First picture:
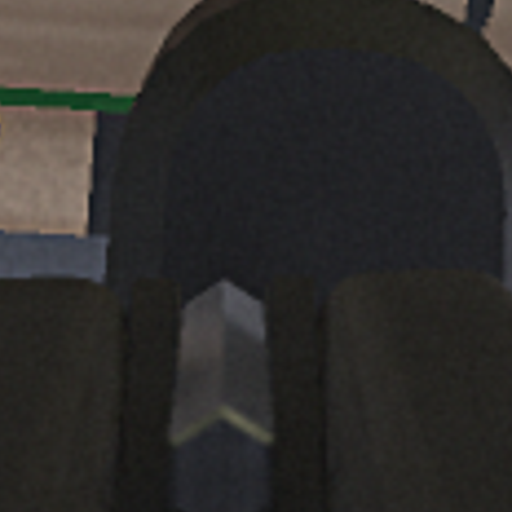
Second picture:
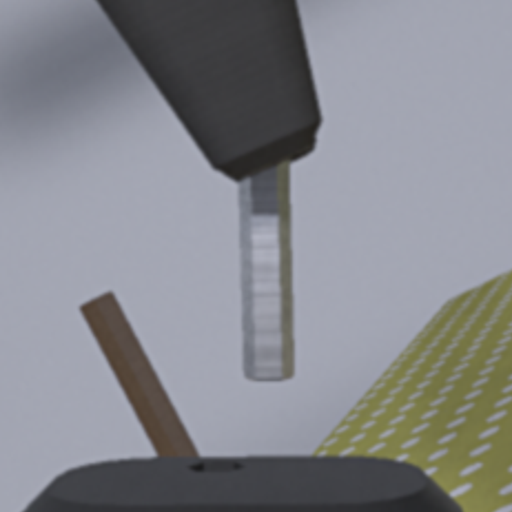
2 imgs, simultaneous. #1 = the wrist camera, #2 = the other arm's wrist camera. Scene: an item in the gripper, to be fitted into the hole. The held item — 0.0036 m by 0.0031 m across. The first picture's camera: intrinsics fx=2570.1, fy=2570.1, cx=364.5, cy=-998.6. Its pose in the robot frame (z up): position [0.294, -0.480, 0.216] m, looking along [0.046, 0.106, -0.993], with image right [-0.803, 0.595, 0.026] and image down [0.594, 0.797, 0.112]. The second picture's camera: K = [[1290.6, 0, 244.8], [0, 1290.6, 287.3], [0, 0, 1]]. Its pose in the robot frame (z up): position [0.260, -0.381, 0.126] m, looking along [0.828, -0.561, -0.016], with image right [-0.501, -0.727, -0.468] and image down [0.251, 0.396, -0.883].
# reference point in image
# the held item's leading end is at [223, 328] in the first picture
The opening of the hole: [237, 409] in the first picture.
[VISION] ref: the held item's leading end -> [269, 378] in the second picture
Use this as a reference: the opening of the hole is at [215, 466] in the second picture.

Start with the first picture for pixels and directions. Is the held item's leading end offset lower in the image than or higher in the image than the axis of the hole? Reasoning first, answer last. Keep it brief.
Leading end at [223, 328], hole at [237, 409]
Gap along the axis ≈ 6.0 mm
Pushed straight in, it lands at [222, 308]
Its miss has a component of 101.5 px toward the top of the picture
Scale that way ≈ 26.25 px/mm
Offset = 101.5 / 26.25 = 3.9 mm
So: higher
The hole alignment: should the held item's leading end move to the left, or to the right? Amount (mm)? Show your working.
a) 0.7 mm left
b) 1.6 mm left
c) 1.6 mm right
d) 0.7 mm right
Leading end at [223, 328], hole at [237, 409]
Gap along the axis ≈ 6.0 mm
Pushed straight in, it lands at [222, 308]
Its miss has a component of 17.3 px to the left
Scale that way ≈ 23.46 px/mm
Offset = 17.3 / 23.46 = 0.7 mm
So: d
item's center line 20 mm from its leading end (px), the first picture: [222, 413]
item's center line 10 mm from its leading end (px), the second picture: [265, 235]
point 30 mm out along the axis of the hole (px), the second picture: [203, 31]
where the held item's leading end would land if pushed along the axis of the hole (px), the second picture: [271, 463]
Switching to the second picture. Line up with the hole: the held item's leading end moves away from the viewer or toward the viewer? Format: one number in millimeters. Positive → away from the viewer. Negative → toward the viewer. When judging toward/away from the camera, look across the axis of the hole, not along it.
-0.6
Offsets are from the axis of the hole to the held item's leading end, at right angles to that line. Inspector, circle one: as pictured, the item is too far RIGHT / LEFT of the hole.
Right
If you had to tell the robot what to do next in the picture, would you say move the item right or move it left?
I'd say move it left.
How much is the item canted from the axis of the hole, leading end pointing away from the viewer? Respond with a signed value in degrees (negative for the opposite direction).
0
